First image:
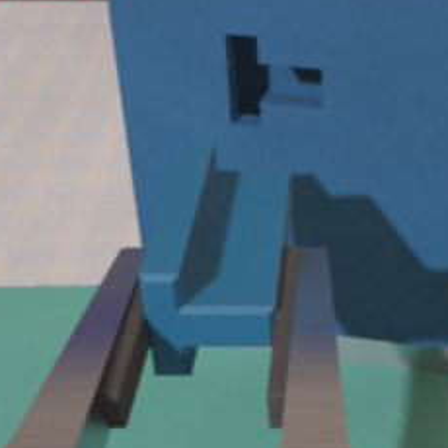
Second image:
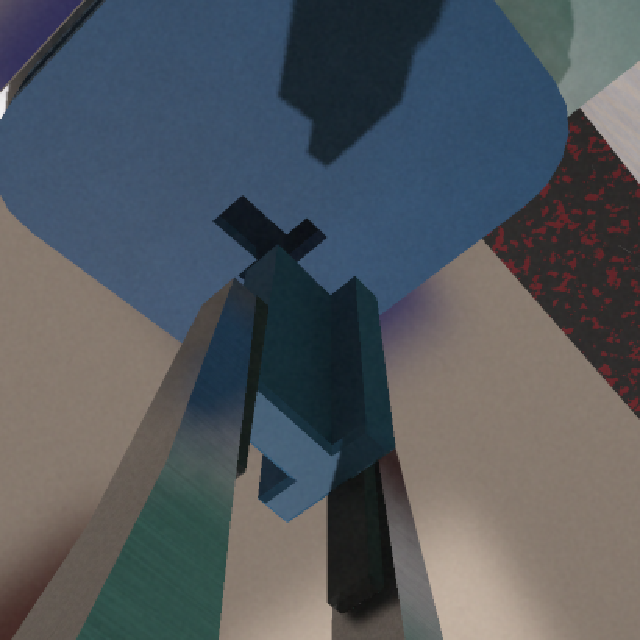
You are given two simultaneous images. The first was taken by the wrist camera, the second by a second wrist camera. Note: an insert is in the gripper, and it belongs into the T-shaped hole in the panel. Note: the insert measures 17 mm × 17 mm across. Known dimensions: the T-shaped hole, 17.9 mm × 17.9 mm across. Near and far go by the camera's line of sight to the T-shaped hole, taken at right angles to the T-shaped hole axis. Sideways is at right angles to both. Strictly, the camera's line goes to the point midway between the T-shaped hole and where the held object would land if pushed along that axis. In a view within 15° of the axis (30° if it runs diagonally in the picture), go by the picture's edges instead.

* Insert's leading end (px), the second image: [299, 291]
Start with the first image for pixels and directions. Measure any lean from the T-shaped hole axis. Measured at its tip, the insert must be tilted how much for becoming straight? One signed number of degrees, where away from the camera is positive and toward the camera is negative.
-6°
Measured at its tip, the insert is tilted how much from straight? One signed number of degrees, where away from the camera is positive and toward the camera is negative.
+6°
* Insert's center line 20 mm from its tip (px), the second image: [295, 360]
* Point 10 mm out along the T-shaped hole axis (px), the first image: [260, 107]
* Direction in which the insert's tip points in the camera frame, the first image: [0.00, -0.56, 0.83]
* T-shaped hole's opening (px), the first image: [274, 84]
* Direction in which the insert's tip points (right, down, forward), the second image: [0.05, -0.43, 0.90]
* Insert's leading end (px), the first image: [240, 186]
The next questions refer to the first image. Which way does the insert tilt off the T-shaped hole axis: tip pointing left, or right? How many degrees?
9° left
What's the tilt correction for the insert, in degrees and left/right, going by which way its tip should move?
9° right
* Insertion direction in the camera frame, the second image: [-0.08, -0.54, 0.84]
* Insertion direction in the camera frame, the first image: [0.18, -0.56, 0.81]
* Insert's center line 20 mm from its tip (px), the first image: [226, 253]
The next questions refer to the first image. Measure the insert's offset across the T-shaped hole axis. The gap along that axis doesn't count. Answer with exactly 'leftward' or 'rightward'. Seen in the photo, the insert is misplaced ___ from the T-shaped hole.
rightward
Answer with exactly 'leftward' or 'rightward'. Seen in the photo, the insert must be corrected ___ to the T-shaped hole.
leftward
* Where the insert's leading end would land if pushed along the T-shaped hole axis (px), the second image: [286, 213]
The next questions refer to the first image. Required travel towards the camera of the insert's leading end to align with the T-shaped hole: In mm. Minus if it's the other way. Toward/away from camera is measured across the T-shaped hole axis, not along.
+5.8
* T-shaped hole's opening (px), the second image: [261, 237]
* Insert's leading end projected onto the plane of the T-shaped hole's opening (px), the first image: [278, 119]
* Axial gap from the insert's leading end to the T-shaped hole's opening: 25.6 mm
